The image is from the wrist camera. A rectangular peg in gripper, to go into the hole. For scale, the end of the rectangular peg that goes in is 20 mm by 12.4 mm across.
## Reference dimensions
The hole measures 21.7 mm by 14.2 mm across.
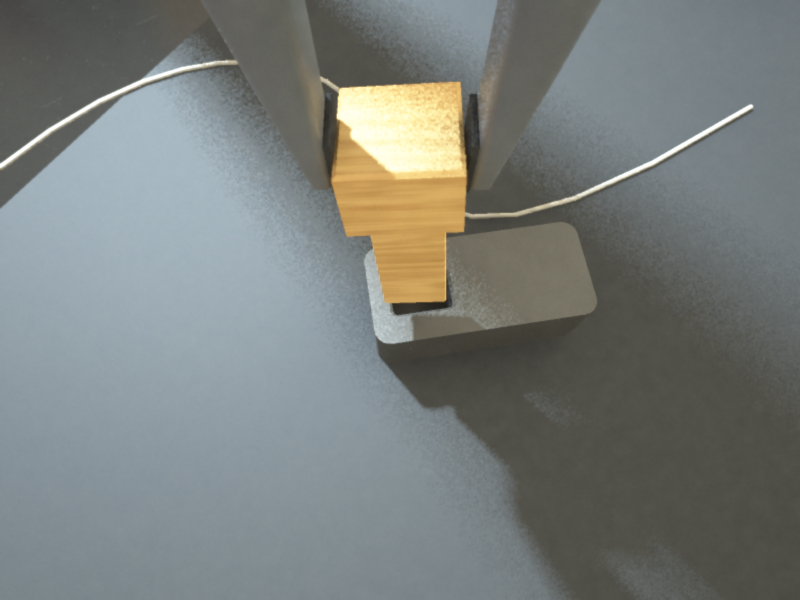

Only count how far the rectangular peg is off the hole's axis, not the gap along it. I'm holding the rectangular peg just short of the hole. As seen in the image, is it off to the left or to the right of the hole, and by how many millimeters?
To the left, 2.2 mm
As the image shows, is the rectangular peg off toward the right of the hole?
No
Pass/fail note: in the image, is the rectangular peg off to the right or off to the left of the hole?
Off to the left
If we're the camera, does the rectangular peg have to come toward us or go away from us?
away from us
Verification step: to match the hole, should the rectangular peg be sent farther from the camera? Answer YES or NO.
YES
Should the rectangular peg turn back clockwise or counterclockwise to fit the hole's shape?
counterclockwise
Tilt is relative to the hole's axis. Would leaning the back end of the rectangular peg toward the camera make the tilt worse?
No
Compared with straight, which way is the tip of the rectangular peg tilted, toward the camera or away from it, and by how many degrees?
Toward the camera, 8°
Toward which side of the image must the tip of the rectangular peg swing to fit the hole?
Left
